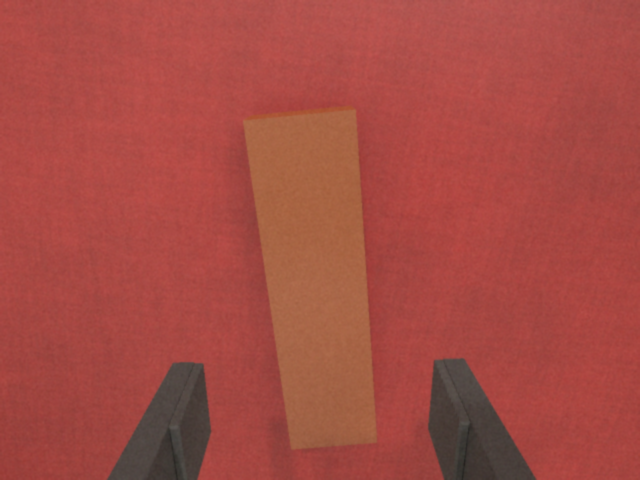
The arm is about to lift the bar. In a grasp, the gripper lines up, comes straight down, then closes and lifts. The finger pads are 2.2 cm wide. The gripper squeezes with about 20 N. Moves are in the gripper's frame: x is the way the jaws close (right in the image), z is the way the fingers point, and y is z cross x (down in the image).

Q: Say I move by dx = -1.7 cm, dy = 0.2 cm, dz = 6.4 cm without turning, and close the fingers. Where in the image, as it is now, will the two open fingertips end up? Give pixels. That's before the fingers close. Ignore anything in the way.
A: (202, 293) and (348, 291)

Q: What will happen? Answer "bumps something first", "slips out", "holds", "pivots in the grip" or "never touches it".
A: bumps something first

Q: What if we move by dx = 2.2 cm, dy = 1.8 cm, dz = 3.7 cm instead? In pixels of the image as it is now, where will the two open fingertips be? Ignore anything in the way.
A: (299, 368) and (464, 366)

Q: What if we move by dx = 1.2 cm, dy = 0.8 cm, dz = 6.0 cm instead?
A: (274, 309) and (421, 307)

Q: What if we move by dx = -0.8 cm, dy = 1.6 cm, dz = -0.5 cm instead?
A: (176, 460) and (397, 457)
